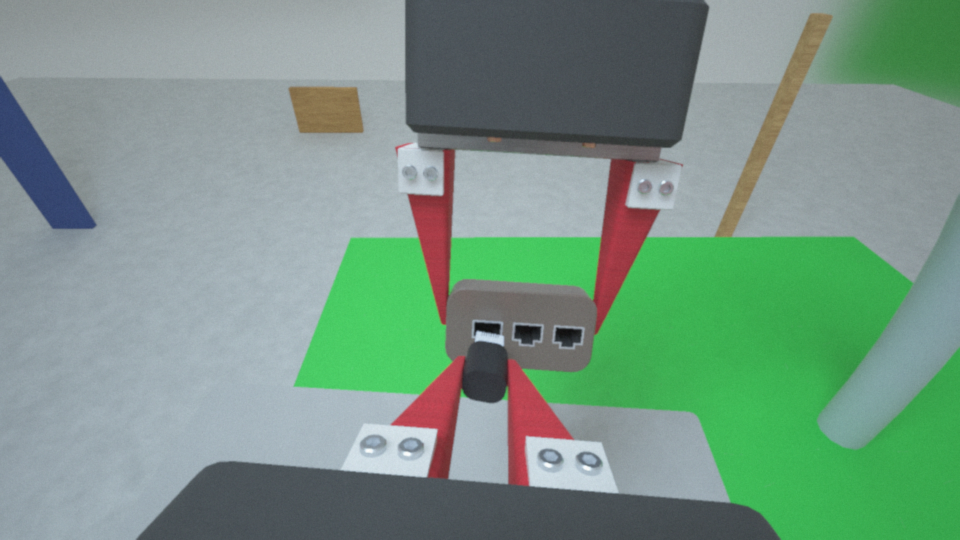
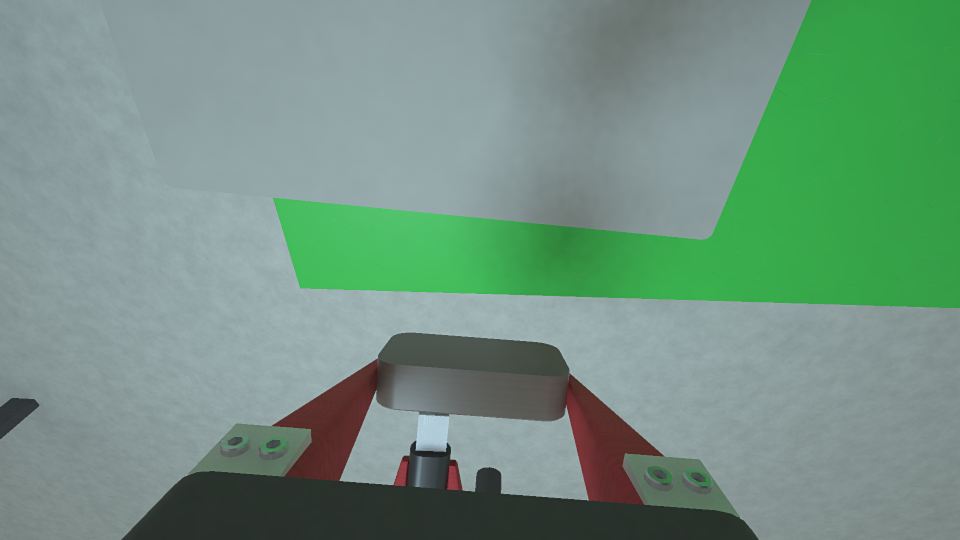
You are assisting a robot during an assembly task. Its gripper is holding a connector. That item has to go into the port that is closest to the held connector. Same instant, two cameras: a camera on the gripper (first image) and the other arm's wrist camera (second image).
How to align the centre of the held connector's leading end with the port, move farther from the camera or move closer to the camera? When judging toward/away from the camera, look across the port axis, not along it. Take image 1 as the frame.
Closer
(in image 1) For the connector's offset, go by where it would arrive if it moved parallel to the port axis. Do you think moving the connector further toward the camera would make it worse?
No
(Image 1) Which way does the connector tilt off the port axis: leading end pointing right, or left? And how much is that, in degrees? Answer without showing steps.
Right, 2°
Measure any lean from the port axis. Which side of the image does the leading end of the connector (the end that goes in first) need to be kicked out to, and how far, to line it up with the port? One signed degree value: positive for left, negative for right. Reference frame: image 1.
2°
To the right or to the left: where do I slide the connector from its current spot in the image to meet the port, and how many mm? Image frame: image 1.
To the left, 0.9 mm
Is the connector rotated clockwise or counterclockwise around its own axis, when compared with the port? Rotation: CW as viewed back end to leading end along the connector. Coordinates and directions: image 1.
Clockwise
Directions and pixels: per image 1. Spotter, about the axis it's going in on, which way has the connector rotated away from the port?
Clockwise
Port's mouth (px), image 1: (487, 329)
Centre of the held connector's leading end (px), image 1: (488, 340)
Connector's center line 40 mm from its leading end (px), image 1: (484, 386)
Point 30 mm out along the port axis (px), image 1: (486, 358)
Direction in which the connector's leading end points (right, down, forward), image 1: [0.06, -0.22, 0.97]
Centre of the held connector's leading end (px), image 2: (434, 410)
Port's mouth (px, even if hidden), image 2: (432, 389)
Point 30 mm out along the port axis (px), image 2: (428, 462)
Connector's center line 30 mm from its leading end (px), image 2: (427, 482)
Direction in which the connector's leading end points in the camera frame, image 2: [0.10, -0.99, -0.14]
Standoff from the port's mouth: 9.1 mm
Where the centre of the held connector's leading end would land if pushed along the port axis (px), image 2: (435, 388)
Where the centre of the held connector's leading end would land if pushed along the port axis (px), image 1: (489, 332)
